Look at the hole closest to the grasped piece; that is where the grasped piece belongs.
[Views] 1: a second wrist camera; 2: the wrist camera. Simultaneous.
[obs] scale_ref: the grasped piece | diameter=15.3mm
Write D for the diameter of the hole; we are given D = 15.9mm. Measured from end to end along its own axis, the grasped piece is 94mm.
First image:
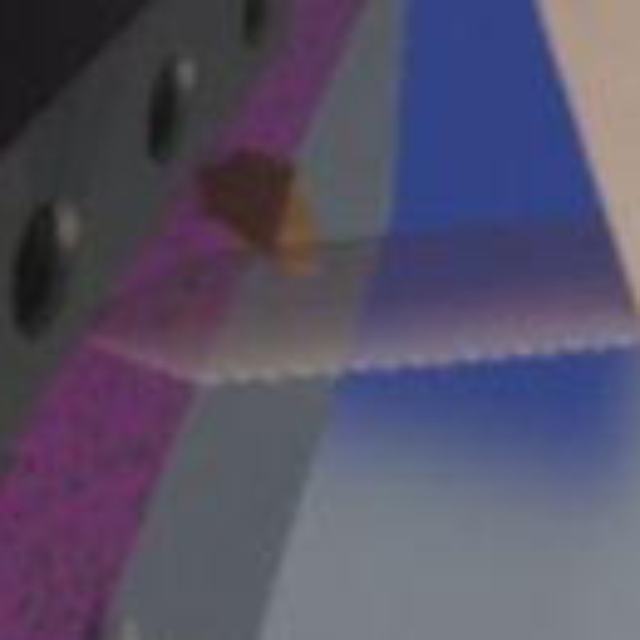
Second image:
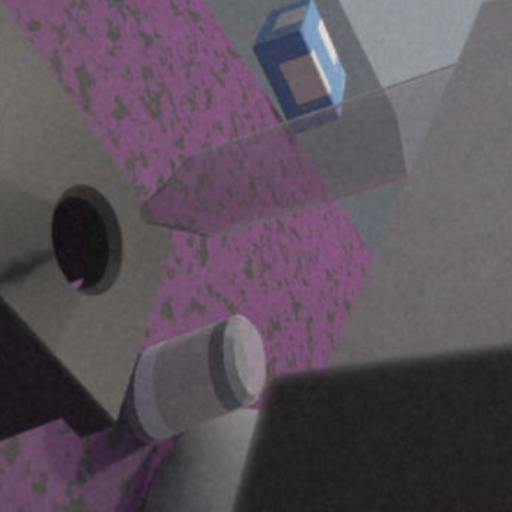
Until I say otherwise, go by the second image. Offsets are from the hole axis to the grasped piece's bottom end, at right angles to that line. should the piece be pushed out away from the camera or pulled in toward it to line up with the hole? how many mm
pulled in toward the camera, 6 mm

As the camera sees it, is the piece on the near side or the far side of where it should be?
the far side

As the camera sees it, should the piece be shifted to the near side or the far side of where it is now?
the near side

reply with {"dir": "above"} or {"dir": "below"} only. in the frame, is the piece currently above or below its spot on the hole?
{"dir": "above"}

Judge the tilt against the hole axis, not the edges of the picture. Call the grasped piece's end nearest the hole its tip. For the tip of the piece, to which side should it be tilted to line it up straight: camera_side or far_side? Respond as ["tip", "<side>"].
["tip", "camera_side"]

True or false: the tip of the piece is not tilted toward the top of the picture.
False
